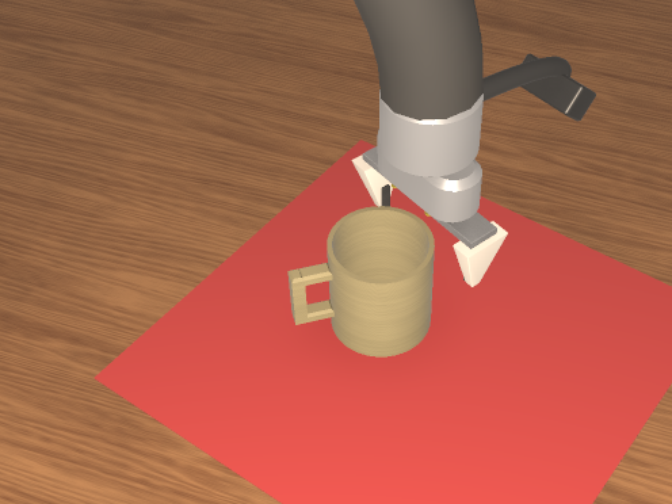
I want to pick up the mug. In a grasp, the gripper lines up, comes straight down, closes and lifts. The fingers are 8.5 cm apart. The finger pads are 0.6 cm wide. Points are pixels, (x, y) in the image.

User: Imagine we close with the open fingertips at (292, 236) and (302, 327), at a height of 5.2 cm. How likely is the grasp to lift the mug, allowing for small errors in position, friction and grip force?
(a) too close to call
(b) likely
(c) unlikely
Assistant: b
